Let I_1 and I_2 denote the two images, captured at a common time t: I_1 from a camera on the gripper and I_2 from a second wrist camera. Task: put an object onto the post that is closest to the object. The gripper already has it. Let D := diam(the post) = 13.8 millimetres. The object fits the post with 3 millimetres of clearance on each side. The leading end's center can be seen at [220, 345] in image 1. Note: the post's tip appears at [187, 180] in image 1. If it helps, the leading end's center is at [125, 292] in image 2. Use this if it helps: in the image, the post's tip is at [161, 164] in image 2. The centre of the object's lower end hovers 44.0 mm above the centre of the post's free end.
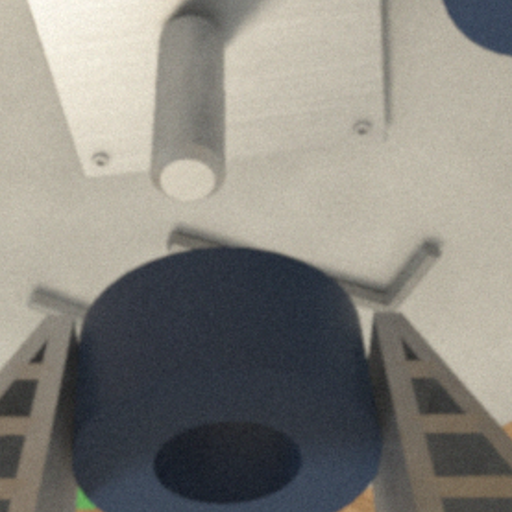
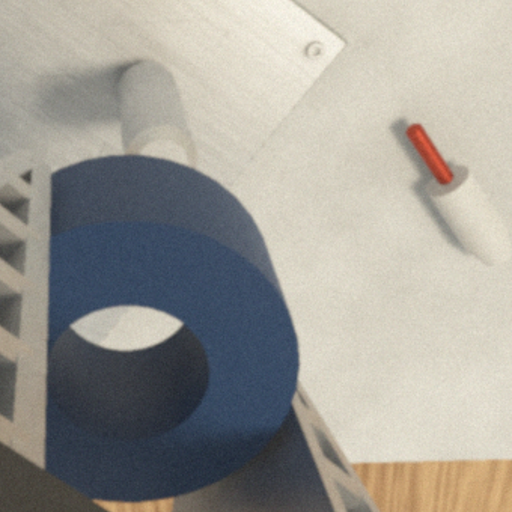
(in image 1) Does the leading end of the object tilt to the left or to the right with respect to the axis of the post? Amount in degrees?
left, 2°

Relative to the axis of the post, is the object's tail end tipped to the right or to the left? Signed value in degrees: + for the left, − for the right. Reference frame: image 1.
-2

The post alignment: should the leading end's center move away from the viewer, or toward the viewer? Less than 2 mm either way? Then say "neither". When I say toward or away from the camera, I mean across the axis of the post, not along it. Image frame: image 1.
away
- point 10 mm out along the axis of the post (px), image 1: [186, 218]
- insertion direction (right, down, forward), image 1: [0.01, -0.74, 0.67]
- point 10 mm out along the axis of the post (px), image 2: [166, 187]
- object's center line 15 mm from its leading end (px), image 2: [127, 350]
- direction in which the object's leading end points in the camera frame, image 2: [0.02, -0.52, 0.86]
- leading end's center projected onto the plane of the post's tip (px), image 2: [115, 169]
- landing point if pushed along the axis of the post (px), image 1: [219, 152]

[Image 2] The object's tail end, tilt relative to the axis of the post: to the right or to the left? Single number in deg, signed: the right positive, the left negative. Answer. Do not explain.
-2

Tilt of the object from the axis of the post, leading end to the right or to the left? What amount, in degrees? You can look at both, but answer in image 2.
right, 2°
